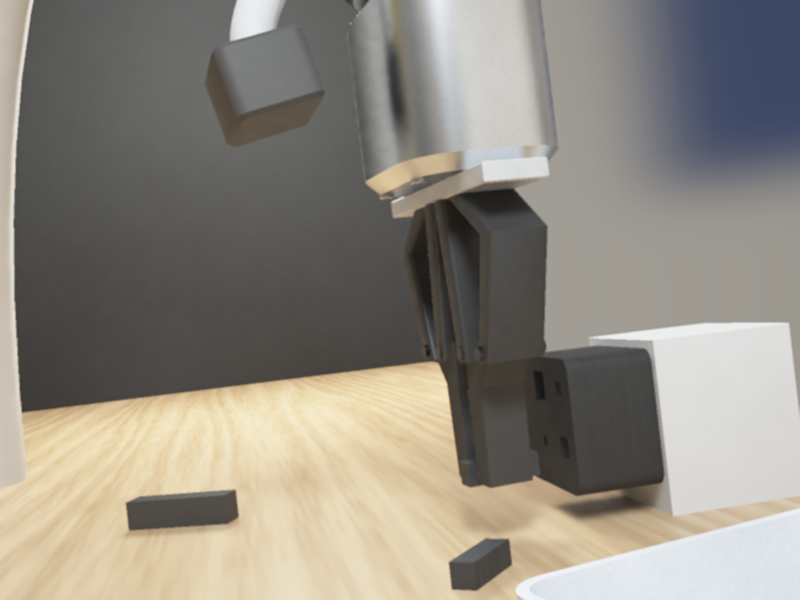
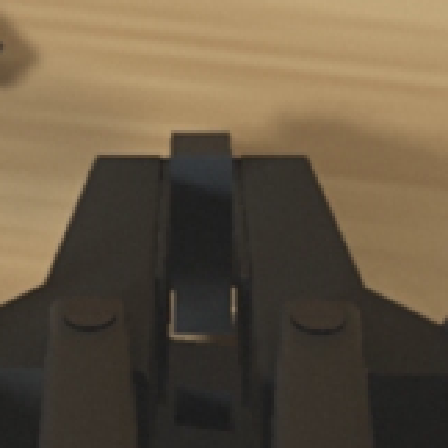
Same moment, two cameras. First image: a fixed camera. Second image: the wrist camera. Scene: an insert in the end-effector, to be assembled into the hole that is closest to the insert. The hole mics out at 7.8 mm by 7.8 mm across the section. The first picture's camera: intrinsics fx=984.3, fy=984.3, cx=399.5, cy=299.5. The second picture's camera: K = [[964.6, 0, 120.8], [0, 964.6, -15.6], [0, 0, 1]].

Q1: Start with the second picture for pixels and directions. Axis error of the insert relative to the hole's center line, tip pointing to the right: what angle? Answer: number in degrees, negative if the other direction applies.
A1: +7

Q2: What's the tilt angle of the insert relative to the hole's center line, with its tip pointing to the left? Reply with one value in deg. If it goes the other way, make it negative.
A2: -7

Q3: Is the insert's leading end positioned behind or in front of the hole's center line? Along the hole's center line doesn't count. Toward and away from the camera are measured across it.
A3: behind

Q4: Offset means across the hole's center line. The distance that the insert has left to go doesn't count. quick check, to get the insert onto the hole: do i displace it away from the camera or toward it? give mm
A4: toward the camera, 2.4 mm

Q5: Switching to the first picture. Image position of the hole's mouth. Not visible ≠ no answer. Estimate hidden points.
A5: [564, 448]

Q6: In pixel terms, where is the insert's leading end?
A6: [533, 461]

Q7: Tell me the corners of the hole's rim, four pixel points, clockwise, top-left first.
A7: [559, 435], [567, 438], [570, 462], [562, 458]

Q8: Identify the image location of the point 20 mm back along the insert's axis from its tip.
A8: [477, 472]

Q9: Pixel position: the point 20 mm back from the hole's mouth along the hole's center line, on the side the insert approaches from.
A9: [507, 457]

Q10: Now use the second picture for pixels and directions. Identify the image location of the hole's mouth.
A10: [204, 408]

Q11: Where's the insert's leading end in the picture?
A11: [203, 318]

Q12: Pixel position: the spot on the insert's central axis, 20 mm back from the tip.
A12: [201, 176]

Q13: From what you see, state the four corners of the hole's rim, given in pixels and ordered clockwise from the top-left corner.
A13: [175, 386], [232, 393], [235, 432], [174, 424]

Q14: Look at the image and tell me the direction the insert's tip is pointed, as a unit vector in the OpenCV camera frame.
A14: [0.03, 0.97, 0.22]

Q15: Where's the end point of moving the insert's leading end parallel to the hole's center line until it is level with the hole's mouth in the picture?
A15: [193, 394]

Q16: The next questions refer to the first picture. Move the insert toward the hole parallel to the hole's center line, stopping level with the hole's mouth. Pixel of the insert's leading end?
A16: [567, 457]
